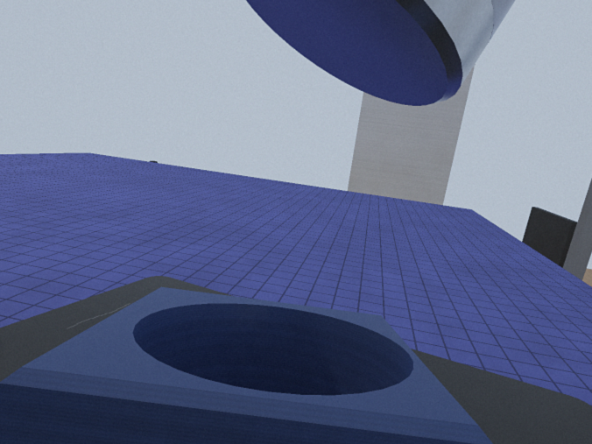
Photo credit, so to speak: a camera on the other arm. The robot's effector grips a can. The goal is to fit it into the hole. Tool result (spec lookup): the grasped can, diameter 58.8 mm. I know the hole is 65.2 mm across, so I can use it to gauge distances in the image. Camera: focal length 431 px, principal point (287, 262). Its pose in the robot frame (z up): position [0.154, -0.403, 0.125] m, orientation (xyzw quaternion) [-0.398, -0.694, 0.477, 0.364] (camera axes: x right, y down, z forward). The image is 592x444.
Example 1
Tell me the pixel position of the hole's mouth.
(275, 336)
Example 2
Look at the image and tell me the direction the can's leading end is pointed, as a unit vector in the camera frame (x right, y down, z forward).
[-0.52, 0.85, 0.13]
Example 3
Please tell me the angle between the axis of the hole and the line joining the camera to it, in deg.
73.6 degrees
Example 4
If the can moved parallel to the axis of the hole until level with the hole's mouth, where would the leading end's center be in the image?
(292, 341)
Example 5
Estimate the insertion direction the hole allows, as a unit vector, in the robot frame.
[0.16, 0.07, -0.99]
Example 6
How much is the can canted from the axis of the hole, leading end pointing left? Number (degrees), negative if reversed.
23.8
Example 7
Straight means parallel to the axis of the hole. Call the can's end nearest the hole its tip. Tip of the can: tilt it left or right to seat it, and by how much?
Right by 23.8°
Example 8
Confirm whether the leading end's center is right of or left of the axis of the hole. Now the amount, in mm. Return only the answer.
Right, 4.3 mm
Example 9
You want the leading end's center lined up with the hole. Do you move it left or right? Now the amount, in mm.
Left, 4.3 mm
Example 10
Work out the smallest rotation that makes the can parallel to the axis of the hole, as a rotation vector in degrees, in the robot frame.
[22, 8, 4]
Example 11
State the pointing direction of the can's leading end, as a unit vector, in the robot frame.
[0.28, -0.32, -0.91]
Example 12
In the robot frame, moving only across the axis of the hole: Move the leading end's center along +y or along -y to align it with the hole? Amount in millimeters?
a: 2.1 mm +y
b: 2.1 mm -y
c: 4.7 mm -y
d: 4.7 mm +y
c
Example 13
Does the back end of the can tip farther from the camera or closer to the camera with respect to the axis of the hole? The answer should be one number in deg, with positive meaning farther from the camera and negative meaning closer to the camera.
-0.9
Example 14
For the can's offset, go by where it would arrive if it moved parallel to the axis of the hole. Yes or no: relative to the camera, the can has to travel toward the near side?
No
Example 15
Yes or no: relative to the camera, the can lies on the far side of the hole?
No
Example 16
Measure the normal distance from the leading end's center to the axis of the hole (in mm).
4.7 mm
